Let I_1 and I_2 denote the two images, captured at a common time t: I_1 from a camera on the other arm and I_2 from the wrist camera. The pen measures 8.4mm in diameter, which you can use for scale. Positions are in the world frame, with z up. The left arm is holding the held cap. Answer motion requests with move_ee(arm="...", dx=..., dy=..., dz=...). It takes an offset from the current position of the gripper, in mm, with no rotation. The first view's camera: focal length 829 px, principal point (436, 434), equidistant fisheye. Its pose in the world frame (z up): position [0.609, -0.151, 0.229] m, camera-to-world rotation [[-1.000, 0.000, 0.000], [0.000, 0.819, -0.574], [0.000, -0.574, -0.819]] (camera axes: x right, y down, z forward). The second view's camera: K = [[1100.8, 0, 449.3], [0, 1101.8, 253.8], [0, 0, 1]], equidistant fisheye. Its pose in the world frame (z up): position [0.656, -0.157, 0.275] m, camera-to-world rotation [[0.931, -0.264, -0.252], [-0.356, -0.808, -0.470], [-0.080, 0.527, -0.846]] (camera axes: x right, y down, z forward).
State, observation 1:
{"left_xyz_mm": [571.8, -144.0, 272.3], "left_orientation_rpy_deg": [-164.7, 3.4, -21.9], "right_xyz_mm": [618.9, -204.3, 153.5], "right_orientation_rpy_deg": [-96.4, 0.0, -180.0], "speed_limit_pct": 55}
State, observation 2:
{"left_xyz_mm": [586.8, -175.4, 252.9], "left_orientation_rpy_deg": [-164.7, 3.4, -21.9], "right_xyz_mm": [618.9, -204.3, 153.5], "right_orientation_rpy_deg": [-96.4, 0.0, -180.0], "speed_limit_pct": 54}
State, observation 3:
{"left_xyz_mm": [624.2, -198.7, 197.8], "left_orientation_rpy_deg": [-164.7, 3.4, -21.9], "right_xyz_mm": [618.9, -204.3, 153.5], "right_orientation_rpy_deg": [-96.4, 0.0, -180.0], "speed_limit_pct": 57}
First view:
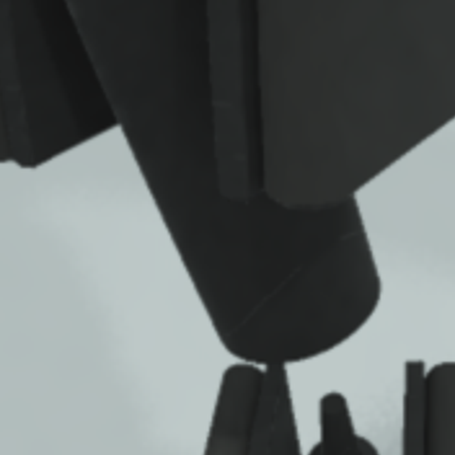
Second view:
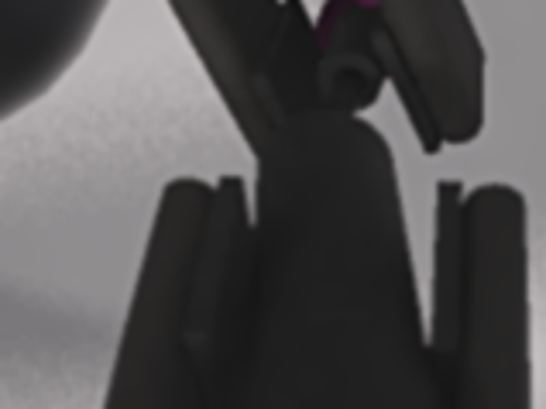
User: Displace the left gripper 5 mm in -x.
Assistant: move_ee(arm="left", dx=-5.0, dy=0.0, dz=0.0)

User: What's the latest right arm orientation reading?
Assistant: [-96.4, 0.0, -180.0]
